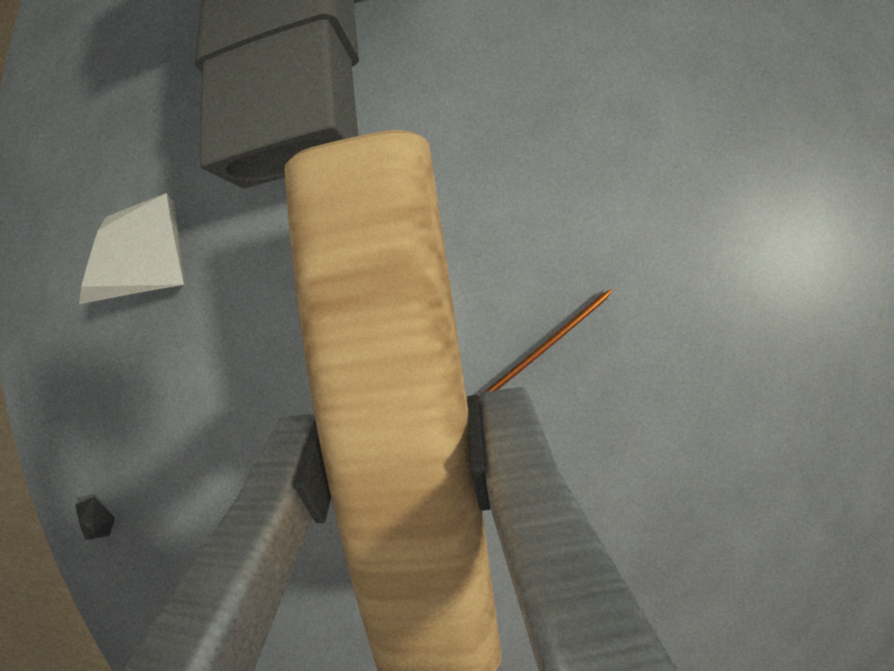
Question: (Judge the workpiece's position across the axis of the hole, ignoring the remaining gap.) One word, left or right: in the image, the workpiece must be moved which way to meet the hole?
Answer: left
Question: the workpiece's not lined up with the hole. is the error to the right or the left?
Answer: to the right
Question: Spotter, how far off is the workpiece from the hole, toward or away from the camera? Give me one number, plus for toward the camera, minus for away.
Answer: +20.0 mm
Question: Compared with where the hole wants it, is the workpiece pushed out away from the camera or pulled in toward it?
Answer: Pulled in
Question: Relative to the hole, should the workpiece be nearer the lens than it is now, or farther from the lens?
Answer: Farther
